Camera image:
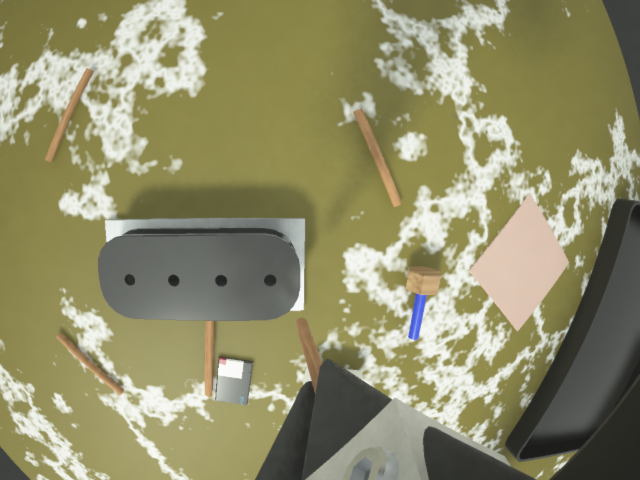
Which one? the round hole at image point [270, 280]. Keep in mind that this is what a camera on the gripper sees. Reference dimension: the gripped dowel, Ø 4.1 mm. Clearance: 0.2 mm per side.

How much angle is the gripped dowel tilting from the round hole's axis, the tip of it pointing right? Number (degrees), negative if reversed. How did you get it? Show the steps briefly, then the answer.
Tip at [301, 323]
20 mm back along its center line: [311, 353]
If it were straight, that would be at [309, 352]
The difference has a component of 1.8 px right
At about 3.53 px/mm, that's 1.8 / 3.53 = 0.5 mm
Its rear end leans asin(0.5 / 20) = 1° that way, so its tip points left
Answer: -1
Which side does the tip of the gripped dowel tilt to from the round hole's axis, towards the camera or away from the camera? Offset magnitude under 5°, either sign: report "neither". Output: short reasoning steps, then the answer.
If it were straight, the gripped dowel would be seen about 26° from end-on
It's seen about 27° from end-on
Its rear end leans 27 - 26 = 1° away from the camera, so its tip points towards the camera
Answer: neither
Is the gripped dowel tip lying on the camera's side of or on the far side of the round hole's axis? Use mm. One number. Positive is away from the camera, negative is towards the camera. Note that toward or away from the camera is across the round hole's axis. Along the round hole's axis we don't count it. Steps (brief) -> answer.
Tip at [301, 323], round hole at [270, 280]
Gap along the axis ≈ 14.9 mm
Pushed straight in, it lands at [297, 306]
Its miss has a component of 29.9 px away from the camera
Scale that way ≈ 2.52 px/mm
Offset = 29.9 / 2.52 = 11.9 mm
Answer: 11.9
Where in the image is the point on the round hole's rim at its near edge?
[269, 274]
